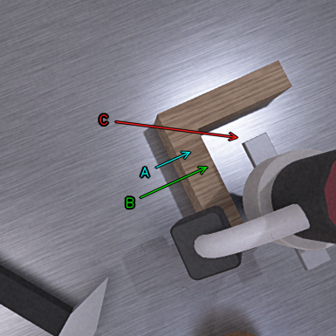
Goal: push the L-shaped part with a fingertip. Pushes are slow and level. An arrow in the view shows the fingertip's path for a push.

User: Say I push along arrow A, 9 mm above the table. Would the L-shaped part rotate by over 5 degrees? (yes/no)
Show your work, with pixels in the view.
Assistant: The push goes from (156, 167) to (189, 152).
In the view, it goes mostly right.
The center of mass is at (212, 140).
The push's line passes through the center of mass.
Pushing right, through the center of mass, slides it with almost no turn.
Answer: no
